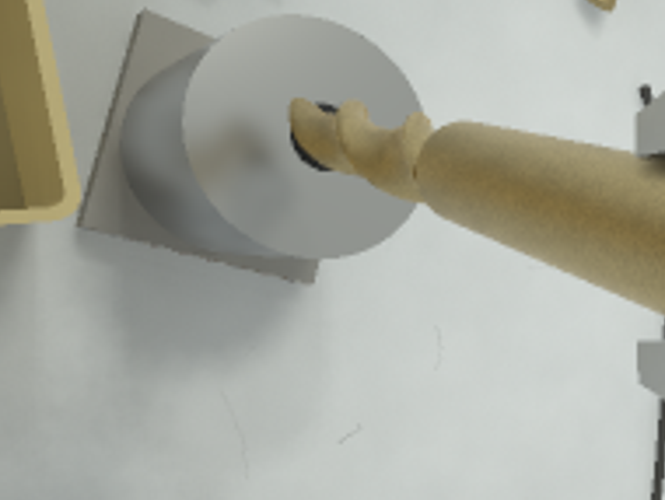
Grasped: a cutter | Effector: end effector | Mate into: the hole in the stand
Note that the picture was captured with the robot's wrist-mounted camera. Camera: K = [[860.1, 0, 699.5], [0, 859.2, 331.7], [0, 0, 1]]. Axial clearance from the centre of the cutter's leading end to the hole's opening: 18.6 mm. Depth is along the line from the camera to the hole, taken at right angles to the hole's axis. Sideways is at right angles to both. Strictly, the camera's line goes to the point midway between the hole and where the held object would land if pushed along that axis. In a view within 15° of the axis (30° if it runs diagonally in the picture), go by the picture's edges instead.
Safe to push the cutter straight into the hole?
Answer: No. Tilt the cutter's rear end 8° up in the image and 10° away from the camera, pivoting on its leading end. Move the cutter 2.6 mm down in the image and 8.2 mm away from the camera. Then guide it straight in.
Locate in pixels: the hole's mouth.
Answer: (325, 137)
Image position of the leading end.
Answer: (316, 126)
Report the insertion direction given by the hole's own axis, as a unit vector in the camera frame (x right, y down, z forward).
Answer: [-0.69, -0.08, 0.72]
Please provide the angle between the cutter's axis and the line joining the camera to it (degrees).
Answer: 14°
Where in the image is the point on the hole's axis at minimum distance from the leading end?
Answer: (361, 130)
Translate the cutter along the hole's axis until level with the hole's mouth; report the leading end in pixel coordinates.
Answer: (283, 134)
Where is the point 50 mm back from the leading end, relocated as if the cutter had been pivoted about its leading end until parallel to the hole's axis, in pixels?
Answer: (441, 96)
